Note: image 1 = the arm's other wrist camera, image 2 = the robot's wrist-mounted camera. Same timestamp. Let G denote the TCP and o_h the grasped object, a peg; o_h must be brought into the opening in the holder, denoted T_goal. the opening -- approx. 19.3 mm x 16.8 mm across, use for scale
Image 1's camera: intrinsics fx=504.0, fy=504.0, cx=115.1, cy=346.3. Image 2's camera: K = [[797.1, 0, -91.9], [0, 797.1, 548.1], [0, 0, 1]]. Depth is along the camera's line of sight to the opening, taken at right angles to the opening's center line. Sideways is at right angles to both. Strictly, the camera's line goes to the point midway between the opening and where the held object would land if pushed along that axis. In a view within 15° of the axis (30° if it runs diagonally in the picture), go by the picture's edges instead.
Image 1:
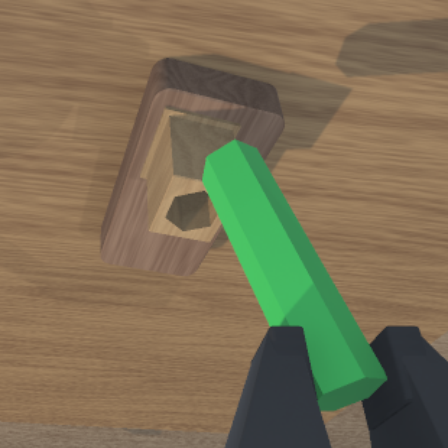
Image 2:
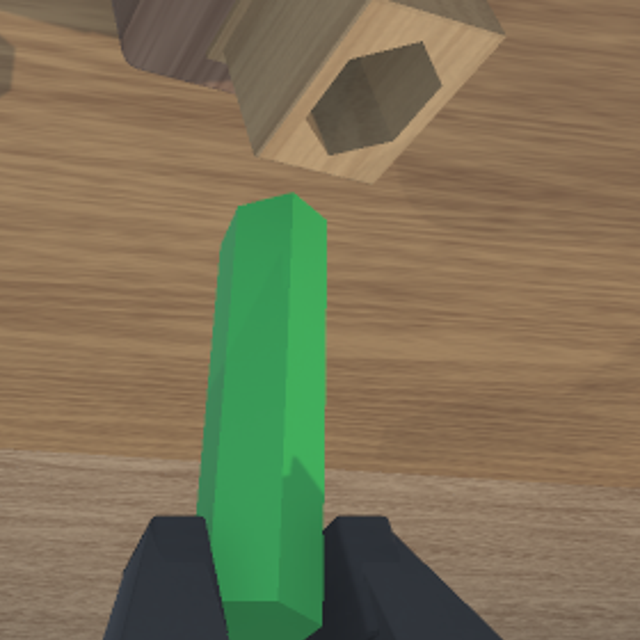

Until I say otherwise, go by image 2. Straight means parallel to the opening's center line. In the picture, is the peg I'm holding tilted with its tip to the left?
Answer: No
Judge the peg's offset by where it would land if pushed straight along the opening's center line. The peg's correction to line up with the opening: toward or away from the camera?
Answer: Toward
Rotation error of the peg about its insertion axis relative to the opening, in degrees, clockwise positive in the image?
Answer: -14.0
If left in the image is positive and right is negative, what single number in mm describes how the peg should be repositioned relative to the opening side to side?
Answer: -19.3 mm
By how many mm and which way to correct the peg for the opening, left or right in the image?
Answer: 19.3 mm right
